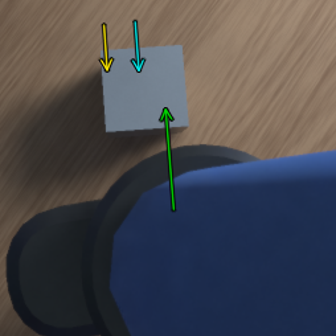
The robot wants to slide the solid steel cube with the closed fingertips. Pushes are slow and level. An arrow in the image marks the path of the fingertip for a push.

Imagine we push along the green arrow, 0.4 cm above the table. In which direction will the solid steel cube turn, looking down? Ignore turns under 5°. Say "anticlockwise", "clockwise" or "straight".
anticlockwise
